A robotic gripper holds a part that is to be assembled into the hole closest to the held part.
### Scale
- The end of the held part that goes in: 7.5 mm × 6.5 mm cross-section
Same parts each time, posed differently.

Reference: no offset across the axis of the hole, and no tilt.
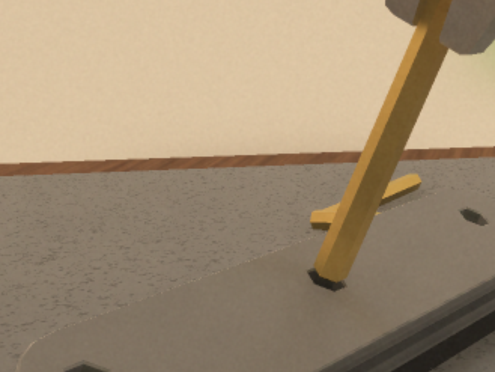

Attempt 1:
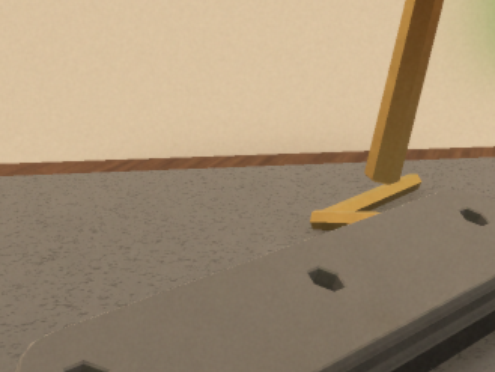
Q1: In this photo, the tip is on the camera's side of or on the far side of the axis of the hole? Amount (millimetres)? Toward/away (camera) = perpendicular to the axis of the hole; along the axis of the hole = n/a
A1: 5.3 mm to the far side
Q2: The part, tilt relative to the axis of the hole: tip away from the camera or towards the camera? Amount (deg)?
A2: 5° towards
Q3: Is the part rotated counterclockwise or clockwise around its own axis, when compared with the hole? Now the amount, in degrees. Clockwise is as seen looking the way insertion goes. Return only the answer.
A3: 1° clockwise
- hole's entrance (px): (326, 278)
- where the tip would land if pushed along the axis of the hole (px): (340, 271)

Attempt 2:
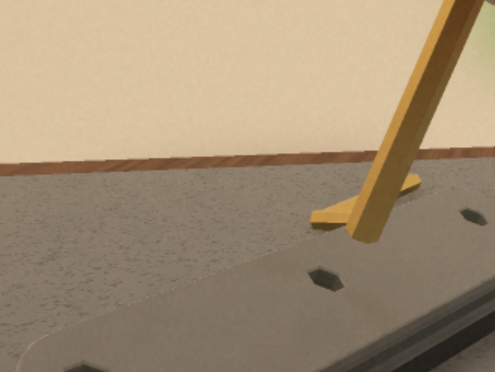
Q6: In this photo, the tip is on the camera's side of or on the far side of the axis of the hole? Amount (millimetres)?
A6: 2.0 mm to the far side
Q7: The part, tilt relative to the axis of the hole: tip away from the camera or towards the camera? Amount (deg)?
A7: 7° towards
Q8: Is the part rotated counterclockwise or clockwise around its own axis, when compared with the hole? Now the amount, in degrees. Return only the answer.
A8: 2° clockwise
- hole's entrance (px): (326, 278)
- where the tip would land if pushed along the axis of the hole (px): (341, 279)

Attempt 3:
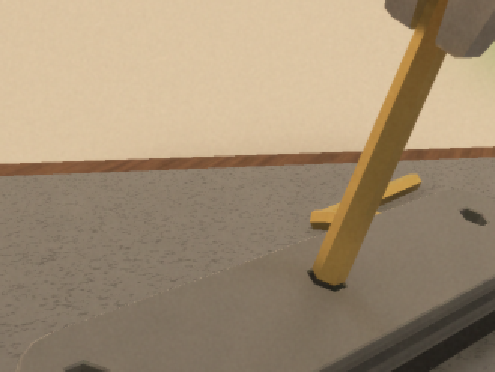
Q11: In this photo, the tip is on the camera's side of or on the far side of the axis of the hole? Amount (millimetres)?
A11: 0.0 mm
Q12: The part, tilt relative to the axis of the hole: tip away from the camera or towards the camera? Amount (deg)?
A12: 0°
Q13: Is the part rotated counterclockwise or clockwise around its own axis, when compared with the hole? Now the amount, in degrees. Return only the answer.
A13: 4° clockwise
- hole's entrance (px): (326, 278)
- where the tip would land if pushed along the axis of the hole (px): (326, 278)

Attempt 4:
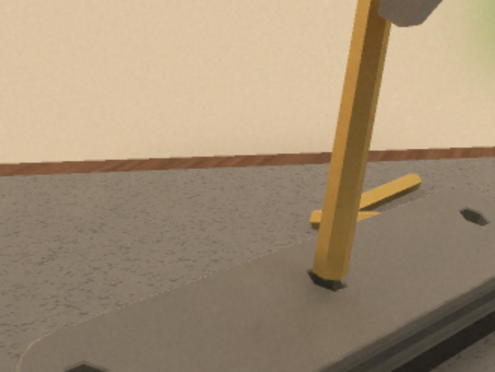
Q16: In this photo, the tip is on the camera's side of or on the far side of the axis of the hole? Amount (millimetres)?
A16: 1.6 mm to the camera's side
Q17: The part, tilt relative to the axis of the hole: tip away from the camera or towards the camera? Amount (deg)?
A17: 6° towards
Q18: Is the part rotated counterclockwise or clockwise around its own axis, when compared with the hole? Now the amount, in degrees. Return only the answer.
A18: 13° counterclockwise
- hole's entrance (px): (326, 278)
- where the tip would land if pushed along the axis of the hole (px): (326, 282)

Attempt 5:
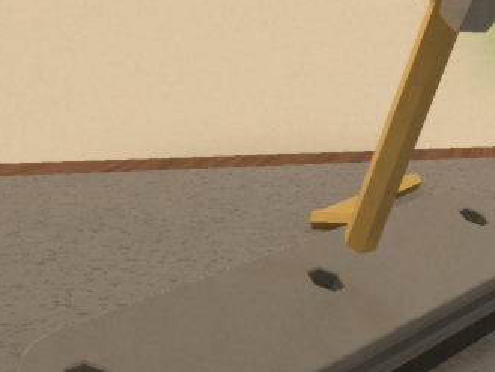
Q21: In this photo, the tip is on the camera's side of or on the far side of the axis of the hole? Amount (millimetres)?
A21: 3.1 mm to the far side
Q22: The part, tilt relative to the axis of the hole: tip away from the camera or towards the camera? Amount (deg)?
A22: 8° away
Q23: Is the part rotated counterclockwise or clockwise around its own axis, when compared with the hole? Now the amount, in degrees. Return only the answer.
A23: 17° clockwise
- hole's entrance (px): (326, 278)
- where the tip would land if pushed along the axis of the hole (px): (343, 278)
